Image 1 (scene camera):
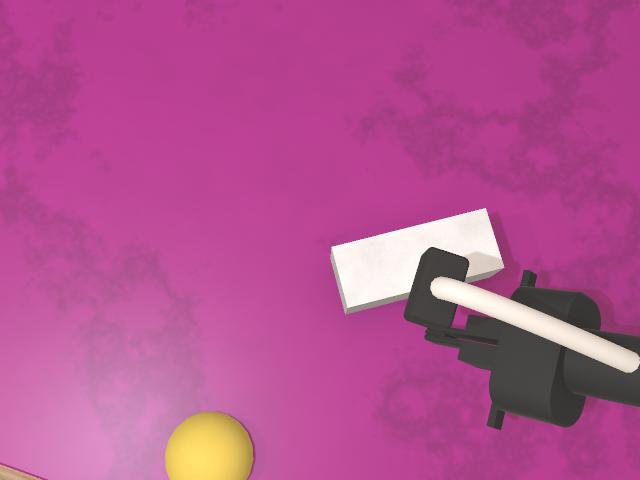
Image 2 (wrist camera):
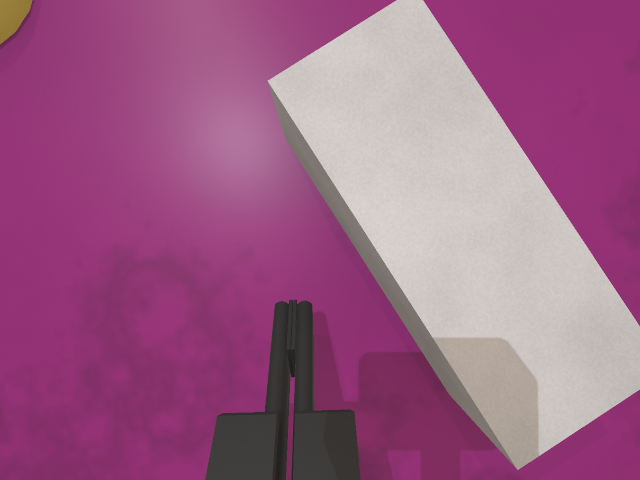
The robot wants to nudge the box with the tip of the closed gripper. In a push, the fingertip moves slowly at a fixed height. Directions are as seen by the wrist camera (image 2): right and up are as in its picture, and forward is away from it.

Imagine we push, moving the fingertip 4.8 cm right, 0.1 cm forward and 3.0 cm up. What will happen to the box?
It slides along with almost no turn.

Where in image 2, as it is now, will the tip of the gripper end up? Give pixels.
(422, 234)

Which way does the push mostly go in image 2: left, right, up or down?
right
